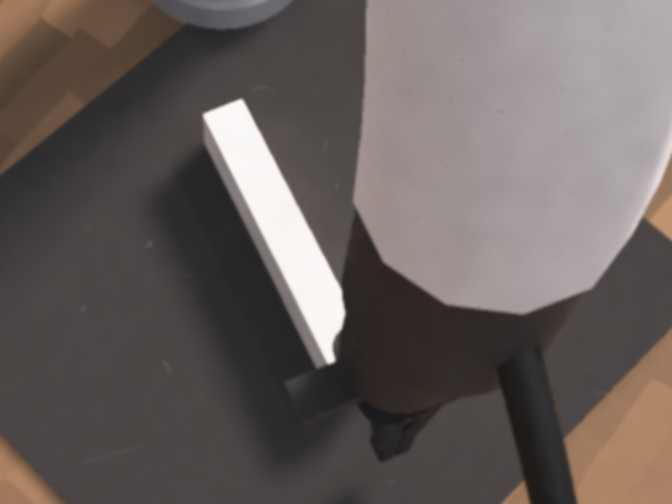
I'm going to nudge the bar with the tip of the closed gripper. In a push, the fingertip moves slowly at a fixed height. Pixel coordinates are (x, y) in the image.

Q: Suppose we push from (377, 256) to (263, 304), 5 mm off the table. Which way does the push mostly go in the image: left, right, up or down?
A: left

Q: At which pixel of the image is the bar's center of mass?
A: (286, 247)

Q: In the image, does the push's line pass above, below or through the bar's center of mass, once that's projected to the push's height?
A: Below it

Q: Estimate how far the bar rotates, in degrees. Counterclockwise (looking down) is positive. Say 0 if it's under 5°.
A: -29
